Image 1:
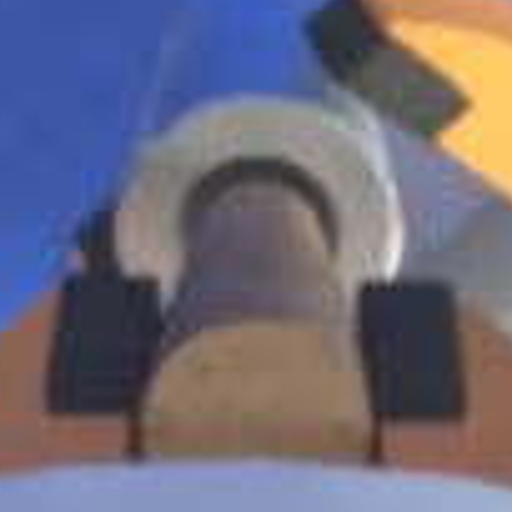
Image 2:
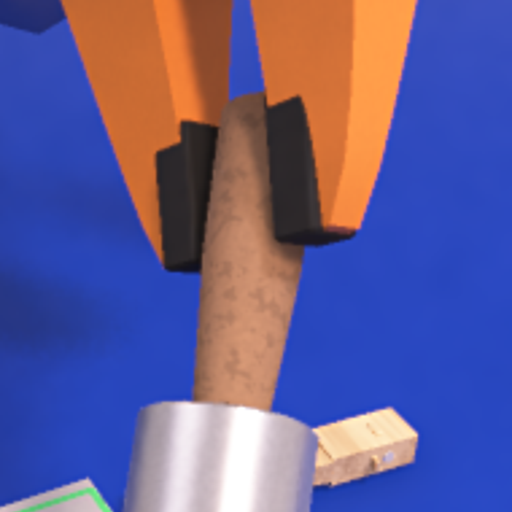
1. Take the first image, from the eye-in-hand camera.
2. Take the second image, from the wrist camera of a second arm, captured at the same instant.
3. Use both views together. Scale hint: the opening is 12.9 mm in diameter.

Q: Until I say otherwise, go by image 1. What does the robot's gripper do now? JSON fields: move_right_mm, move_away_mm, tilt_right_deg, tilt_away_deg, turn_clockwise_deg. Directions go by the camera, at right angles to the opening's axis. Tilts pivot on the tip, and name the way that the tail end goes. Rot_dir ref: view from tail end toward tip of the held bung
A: {"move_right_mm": -0.1, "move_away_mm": 0.0, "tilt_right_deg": 0, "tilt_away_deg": 0, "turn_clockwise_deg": 0}
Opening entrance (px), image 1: (257, 235)
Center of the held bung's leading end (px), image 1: (258, 241)
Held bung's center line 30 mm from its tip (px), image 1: (256, 383)
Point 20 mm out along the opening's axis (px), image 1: (254, 321)
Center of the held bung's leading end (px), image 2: (230, 413)
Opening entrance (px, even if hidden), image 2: (228, 425)
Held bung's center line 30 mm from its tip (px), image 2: (264, 177)
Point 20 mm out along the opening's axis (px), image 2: (250, 266)
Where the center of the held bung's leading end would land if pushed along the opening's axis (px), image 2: (228, 425)
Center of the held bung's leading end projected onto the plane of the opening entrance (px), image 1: (258, 235)
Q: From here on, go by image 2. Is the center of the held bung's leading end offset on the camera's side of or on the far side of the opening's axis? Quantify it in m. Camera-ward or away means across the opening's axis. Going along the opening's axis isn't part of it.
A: 0.000 m
